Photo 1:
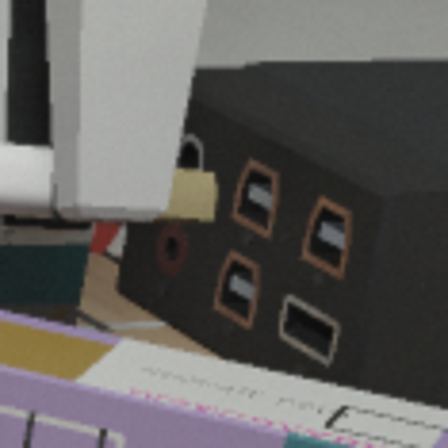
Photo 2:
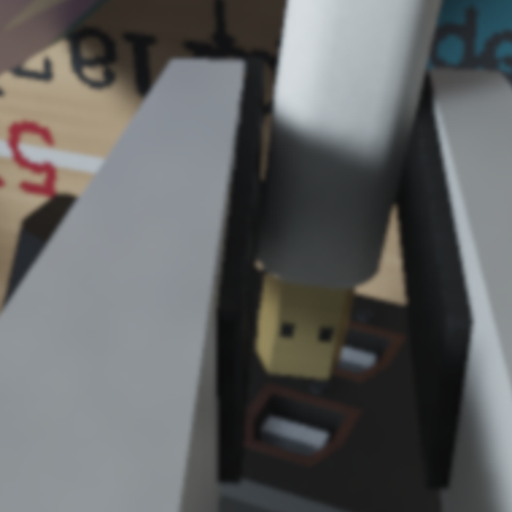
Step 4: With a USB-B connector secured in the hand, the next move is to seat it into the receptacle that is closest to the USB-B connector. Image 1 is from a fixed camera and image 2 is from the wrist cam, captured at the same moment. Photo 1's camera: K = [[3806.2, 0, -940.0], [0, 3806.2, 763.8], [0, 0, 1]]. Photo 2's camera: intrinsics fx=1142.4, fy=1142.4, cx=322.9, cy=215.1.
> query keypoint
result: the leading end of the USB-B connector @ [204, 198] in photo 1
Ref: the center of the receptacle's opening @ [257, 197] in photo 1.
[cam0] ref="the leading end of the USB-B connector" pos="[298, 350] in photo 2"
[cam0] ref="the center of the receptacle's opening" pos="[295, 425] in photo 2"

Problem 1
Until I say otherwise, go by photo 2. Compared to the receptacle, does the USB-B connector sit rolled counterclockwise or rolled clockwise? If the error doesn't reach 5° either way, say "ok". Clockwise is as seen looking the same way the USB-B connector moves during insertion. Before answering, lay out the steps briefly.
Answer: Across its tip, its midline runs from [257, 346] to [340, 355]
Matched to the receptacle, that would run from [261, 335] to [337, 365]
So it's rolled about 22° counterclockwise
Answer: counterclockwise

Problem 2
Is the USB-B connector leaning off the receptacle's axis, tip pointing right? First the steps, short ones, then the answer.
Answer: Tip at [298, 350]
30 mm back along its center line: [349, 78]
If it were straight, that would be at [313, 56]
The difference has a component of 36.2 px right
At about 12.24 px/mm, that's 36.2 / 12.24 = 3.0 mm
Its rear end leans asin(3.0 / 30) = 6° that way, so its tip points left
Answer: no

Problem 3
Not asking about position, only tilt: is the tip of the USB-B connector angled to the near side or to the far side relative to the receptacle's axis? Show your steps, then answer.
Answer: If it were straight, the USB-B connector would be seen about 54° from end-on
It's seen about 47° from end-on
Its rear end leans 54 - 47 = 7° to the near side, so its tip points to the far side
Answer: far side

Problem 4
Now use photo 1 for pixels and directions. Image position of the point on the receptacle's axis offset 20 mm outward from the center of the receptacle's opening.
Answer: [141, 200]

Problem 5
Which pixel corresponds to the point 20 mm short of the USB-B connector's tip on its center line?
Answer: [81, 186]

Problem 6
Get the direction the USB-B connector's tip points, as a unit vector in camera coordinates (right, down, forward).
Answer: [0.98, 0.06, 0.19]

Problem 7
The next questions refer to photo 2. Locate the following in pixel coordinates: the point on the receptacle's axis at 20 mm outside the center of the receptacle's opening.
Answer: [303, 253]

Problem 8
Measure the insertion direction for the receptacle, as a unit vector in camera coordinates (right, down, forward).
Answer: [-0.05, 0.87, 0.49]

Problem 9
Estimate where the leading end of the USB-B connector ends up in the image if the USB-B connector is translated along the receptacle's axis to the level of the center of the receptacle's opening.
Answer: [295, 425]

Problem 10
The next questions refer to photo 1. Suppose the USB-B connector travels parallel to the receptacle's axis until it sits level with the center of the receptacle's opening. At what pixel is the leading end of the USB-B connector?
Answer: [257, 197]
